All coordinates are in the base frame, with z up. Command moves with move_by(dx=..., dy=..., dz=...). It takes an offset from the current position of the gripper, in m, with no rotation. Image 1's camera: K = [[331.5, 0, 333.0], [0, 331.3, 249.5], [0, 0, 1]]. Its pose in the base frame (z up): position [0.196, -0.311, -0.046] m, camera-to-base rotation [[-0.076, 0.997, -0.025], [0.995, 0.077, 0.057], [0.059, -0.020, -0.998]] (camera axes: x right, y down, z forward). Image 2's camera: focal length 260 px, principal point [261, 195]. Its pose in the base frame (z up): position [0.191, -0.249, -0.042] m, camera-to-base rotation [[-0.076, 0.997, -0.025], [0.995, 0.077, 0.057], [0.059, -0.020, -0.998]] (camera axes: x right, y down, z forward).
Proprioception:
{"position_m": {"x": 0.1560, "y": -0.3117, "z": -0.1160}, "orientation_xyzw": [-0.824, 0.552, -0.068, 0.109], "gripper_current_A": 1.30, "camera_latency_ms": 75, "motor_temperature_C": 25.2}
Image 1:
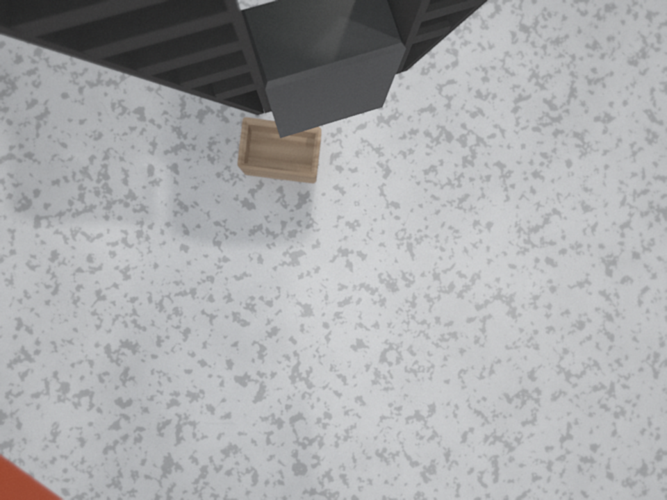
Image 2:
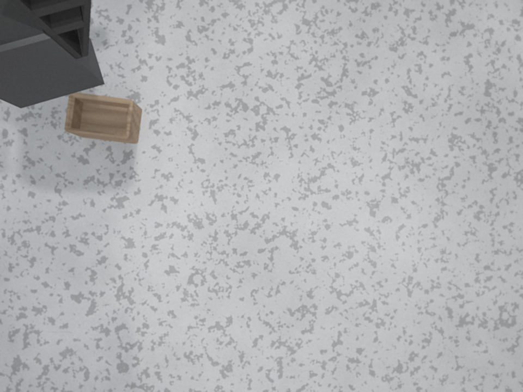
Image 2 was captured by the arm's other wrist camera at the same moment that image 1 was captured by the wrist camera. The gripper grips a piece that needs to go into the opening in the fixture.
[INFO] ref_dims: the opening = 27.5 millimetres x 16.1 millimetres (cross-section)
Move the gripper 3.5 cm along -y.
move_by(dx=0.0000, dy=-0.0350, dz=0.0000)
